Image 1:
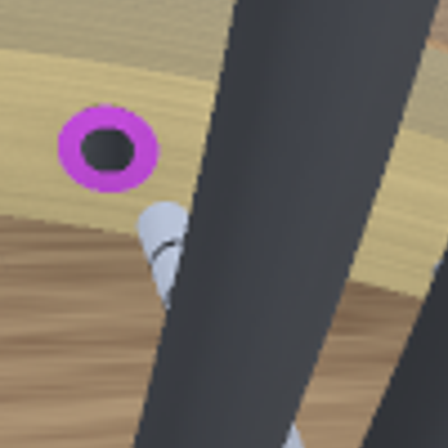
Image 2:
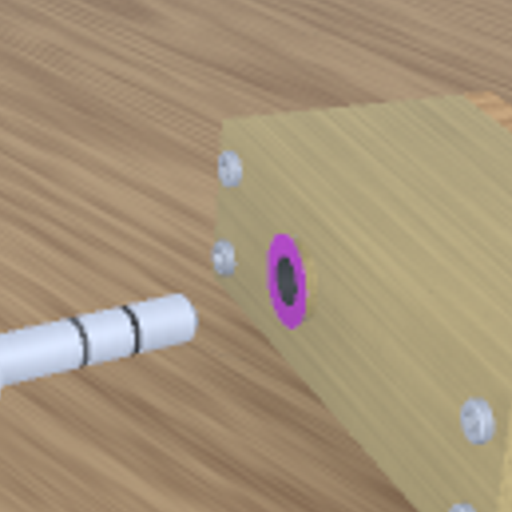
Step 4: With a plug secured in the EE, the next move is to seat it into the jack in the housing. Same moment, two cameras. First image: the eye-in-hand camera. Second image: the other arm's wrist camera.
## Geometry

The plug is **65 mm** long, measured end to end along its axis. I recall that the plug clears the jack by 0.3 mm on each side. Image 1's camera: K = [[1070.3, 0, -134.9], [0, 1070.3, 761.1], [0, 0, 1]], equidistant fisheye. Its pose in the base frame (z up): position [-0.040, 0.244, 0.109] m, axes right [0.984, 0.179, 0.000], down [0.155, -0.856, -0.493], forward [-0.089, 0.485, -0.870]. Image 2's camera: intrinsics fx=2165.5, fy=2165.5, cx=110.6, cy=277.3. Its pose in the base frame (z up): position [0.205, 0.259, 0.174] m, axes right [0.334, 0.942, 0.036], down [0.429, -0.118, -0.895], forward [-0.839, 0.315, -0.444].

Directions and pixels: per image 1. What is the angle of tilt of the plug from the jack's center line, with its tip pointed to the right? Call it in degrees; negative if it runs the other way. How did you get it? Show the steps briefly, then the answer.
Tip at [162, 220]
10 mm back along its center line: [180, 267]
If it were straight, that would be at [164, 265]
The difference has a component of 16.1 px to the right
At about 9.12 px/mm, that's 16.1 / 9.12 = 1.8 mm
Its rear end leans asin(1.8 / 10) = 10° that way, so its tip points to the left
Final answer: -10

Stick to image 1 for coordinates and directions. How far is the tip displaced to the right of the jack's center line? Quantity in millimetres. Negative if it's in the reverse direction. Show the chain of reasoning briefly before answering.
Tip at [162, 220], jack at [107, 150]
Gap along the axis ≈ 16.8 mm
Pushed straight in, it lands at [158, 157]
Its miss has a component of 50.6 px to the right
Scale that way ≈ 7.82 px/mm
Offset = 50.6 / 7.82 = 6.5 mm
Final answer: 6.5
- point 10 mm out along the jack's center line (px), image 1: [107, 185]
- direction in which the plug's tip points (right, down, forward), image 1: [0.00, -0.87, 0.50]
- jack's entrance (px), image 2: [286, 281]
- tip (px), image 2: [188, 316]
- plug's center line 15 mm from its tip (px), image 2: [87, 339]
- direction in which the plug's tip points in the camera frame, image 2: [0.87, -0.19, 0.46]
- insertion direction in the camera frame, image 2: [0.94, -0.12, 0.32]
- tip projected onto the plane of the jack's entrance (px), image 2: [306, 300]

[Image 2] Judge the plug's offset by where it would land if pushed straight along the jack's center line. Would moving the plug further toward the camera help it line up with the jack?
No

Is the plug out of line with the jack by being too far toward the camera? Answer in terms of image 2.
Yes
